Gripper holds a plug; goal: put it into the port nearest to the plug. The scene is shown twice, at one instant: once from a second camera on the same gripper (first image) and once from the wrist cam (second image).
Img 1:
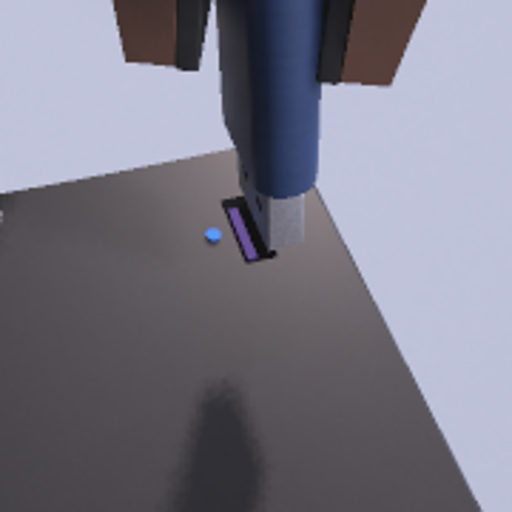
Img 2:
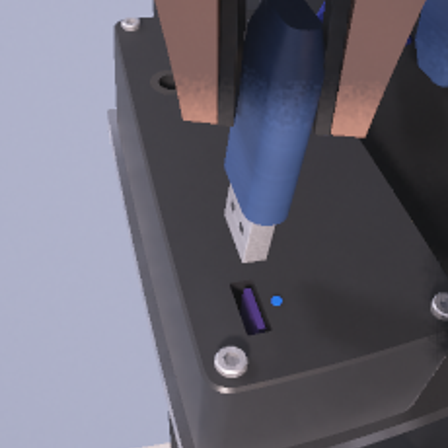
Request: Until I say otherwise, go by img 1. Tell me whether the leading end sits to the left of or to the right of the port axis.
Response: Right

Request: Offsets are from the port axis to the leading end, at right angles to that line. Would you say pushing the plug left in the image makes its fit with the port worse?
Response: No
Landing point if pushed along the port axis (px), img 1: (265,268)

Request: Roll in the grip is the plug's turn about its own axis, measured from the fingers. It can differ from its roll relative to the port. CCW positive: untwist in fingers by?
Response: -23°

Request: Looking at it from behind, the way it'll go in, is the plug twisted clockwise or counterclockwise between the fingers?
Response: counterclockwise
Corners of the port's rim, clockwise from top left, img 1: (219,200), (251,193), (278,256), (245,264)
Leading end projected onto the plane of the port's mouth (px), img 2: (239,275)
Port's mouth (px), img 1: (248,227)
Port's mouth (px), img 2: (250,306)

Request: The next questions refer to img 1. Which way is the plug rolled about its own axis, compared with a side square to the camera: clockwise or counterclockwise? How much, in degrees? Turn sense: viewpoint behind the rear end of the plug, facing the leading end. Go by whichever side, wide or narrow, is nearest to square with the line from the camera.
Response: 19° counterclockwise
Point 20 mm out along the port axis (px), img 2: (262,238)
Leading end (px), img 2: (244,236)
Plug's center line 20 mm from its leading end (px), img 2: (262,154)

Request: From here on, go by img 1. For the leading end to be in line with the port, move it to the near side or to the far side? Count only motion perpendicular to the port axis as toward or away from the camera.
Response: Far side

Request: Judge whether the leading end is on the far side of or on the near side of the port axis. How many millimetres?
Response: 7.1 mm to the near side
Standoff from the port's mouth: 11.8 mm

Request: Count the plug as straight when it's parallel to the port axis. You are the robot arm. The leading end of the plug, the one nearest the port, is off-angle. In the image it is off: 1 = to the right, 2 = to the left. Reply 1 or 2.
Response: 1

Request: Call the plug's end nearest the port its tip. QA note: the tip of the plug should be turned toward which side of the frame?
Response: Left
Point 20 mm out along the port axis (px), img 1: (253,127)
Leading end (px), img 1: (269,212)

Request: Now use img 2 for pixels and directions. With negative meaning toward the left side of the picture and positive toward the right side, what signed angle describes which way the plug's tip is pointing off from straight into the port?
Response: -3°

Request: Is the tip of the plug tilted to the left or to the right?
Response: The tip is tilted to the left.
